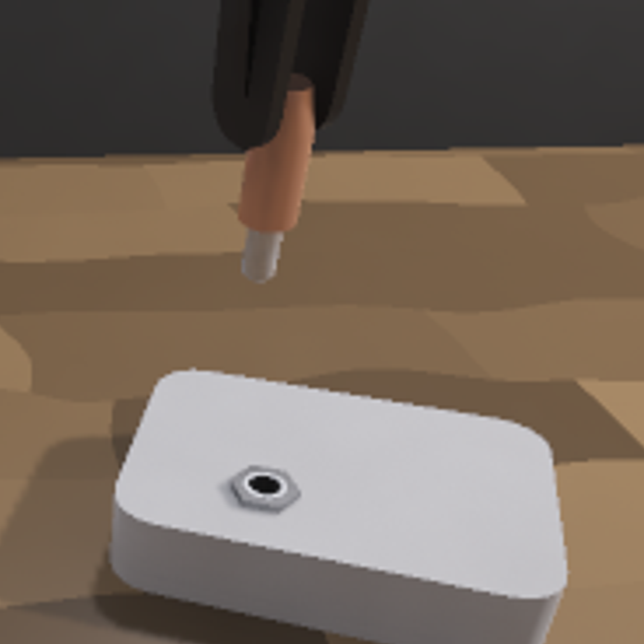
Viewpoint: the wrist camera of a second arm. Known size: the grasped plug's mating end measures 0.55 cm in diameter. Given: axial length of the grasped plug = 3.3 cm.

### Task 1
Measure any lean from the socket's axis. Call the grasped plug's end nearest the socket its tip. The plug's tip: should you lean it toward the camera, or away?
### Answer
toward
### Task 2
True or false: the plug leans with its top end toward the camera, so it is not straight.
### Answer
True
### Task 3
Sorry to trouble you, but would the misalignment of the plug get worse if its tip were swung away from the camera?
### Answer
Yes
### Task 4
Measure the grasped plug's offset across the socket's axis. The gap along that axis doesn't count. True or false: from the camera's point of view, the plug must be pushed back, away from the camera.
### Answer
True
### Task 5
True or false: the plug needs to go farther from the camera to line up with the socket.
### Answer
True
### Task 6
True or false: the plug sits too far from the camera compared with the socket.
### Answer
False
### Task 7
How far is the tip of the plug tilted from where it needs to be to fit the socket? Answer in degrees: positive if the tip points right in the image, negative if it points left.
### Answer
-2°
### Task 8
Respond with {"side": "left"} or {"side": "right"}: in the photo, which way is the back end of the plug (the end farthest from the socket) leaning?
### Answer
{"side": "right"}
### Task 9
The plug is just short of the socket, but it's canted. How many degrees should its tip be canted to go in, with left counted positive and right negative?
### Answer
-2°
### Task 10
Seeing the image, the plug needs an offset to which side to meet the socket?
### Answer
The right
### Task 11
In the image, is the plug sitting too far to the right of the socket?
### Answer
No
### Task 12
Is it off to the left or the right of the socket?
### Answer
left
